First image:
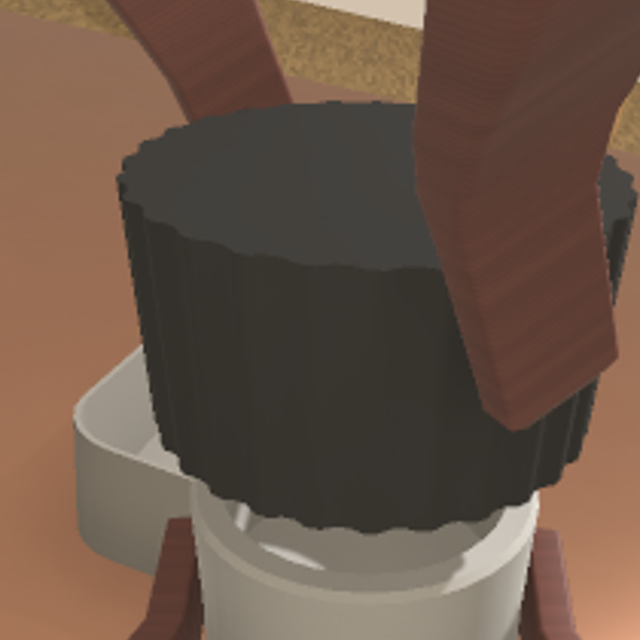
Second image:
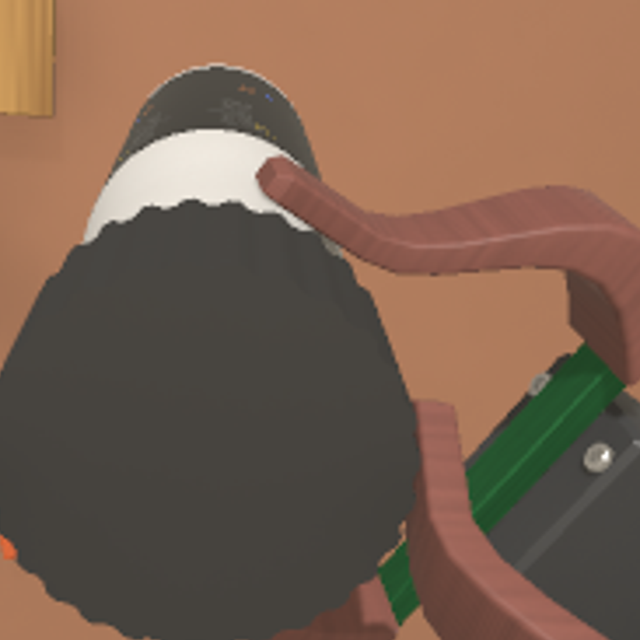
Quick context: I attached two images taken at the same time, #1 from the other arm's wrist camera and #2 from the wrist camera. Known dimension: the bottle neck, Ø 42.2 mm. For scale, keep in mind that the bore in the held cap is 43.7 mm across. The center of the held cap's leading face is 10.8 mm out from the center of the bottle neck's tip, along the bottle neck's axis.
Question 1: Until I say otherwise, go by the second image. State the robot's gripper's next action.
Shift the held cap 0.6 mm away from the camera. Then guide it straight on.
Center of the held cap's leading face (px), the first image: [372, 400]
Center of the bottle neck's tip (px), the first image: [365, 480]
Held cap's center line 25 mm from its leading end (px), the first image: [378, 169]
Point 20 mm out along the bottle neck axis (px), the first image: [369, 326]
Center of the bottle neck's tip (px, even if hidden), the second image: [208, 354]
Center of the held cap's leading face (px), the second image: [206, 381]
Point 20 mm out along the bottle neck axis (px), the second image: [204, 416]
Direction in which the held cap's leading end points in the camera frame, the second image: [-0.03, -0.46, 0.89]
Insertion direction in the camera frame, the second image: [-0.03, -0.46, 0.89]
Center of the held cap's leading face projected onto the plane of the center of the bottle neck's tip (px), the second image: [208, 350]
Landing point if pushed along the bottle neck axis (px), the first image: [370, 478]
